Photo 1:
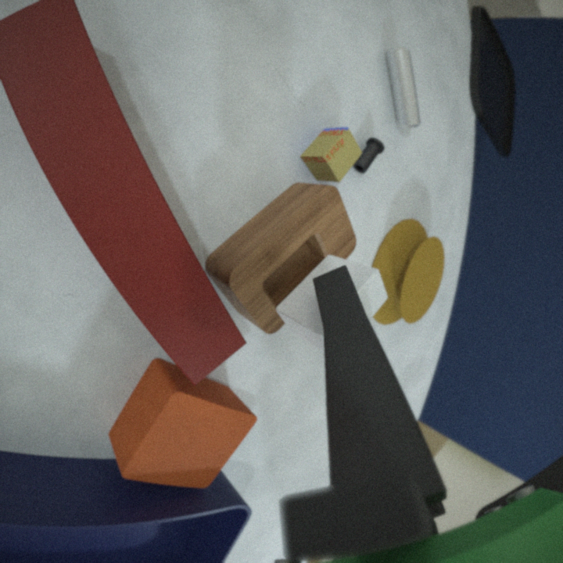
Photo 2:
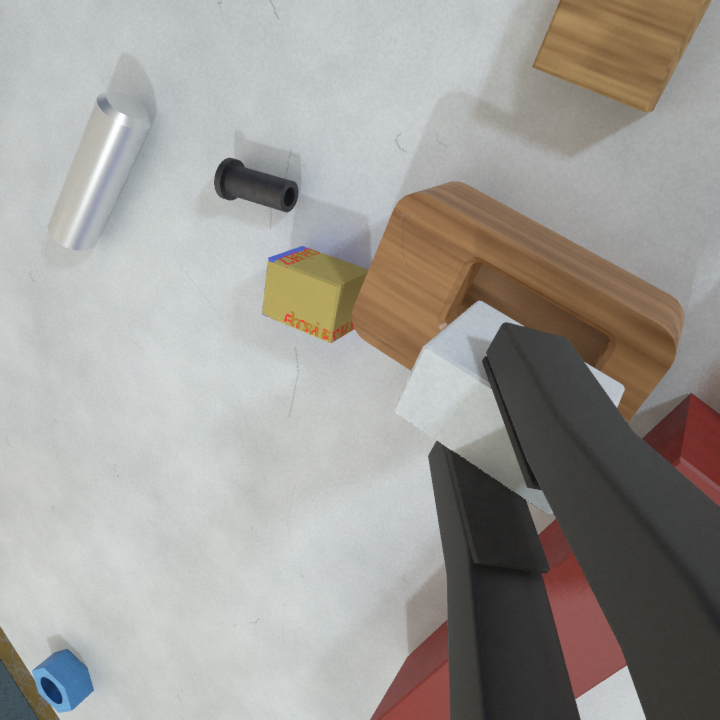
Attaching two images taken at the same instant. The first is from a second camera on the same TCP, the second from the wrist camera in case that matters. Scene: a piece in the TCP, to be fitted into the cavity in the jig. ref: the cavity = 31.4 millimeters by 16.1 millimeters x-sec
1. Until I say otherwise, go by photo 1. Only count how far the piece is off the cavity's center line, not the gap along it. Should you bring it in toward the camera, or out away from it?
Out away from it
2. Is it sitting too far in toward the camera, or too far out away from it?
Too far in toward the camera
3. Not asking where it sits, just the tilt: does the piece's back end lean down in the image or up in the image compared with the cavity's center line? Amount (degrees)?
up, 1 deg
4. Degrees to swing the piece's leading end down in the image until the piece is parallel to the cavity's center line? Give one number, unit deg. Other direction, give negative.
-1
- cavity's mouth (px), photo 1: (298, 272)
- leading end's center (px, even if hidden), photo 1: (310, 293)
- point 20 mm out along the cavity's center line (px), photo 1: (333, 286)
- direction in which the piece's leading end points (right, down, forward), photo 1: [-0.58, -0.26, 0.77]
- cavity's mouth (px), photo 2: (521, 332)
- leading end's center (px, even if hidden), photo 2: (531, 371)
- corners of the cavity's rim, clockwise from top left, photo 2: (472, 260), (612, 341), (569, 403), (440, 324)
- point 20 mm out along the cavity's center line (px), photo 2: (489, 365)
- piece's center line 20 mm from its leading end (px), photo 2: (495, 419)
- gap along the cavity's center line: 13.5 mm
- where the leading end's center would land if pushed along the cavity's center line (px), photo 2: (548, 348)
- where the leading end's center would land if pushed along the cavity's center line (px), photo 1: (288, 282)
